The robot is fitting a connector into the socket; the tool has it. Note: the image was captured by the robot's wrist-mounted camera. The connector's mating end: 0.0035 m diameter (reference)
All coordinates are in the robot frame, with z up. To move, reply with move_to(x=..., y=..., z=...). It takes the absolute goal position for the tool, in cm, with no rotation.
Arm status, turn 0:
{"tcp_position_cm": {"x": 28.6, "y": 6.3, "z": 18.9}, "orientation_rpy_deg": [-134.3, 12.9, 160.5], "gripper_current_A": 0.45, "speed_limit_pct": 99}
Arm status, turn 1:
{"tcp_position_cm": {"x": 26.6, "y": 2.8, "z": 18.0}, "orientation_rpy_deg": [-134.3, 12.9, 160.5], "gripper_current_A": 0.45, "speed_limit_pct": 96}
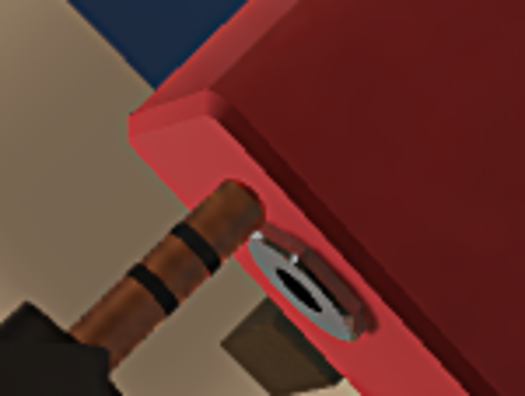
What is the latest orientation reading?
[-134.3, 12.9, 160.5]

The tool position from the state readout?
{"x": 26.6, "y": 2.8, "z": 18.0}

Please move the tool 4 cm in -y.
move_to(x=26.6, y=-1.2, z=18.0)

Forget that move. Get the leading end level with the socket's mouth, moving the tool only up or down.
move_to(x=26.6, y=2.8, z=18.0)
